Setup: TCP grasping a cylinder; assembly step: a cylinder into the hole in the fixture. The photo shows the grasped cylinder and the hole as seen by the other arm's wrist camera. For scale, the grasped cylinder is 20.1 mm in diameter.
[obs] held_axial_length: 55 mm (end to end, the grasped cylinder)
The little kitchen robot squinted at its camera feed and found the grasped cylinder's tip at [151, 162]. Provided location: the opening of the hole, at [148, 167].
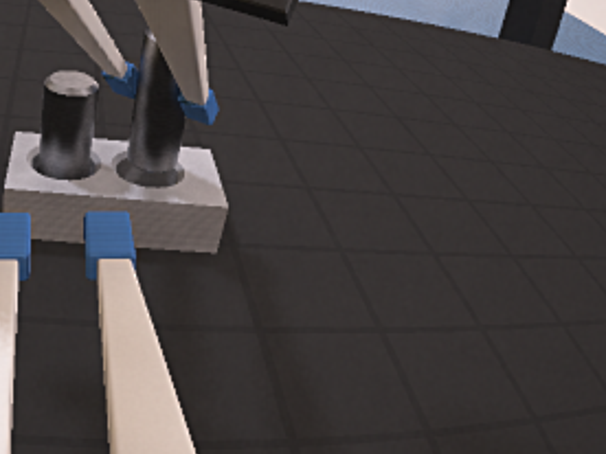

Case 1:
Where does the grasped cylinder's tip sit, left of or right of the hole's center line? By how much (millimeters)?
Right, 1 mm
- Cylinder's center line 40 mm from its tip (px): [167, 68]
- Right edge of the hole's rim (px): [179, 173]
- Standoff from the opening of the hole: 3 mm
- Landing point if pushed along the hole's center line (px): [150, 168]
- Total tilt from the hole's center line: 0 degrees
